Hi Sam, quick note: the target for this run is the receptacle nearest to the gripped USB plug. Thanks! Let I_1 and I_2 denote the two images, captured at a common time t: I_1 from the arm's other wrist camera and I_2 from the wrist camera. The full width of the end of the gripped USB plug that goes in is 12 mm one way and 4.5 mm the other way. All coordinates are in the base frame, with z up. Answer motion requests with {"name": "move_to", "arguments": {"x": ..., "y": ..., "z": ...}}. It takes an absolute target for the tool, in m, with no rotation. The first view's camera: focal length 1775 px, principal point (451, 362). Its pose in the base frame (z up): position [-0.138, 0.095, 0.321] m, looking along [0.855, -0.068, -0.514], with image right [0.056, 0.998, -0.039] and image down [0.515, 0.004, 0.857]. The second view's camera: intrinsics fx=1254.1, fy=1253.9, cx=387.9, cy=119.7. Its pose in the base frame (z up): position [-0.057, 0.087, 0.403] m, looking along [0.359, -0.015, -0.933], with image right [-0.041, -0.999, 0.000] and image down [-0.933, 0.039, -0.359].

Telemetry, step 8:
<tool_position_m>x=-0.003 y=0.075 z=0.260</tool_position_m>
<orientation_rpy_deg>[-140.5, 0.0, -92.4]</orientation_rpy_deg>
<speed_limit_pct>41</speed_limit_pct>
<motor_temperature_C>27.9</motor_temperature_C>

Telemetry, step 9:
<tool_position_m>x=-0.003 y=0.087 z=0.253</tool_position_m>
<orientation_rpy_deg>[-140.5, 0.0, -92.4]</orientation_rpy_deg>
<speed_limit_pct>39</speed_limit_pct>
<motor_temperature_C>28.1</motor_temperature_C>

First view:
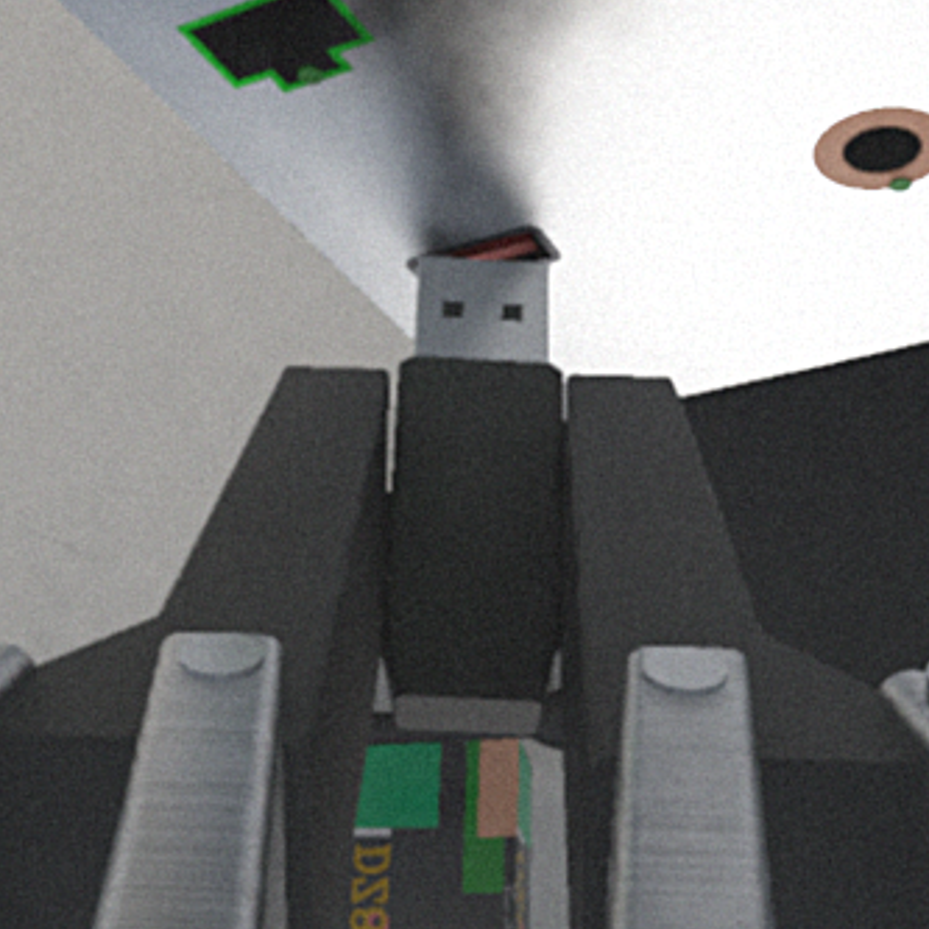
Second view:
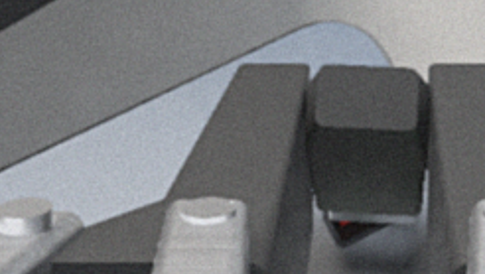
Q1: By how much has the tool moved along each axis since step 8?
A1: x=0.000 y=0.012 z=-0.007

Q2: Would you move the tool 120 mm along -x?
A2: {"name": "move_to", "arguments": {"x": -0.123, "y": 0.087, "z": 0.253}}

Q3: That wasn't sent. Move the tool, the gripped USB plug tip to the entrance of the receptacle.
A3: {"name": "move_to", "arguments": {"x": -0.003, "y": 0.087, "z": 0.252}}
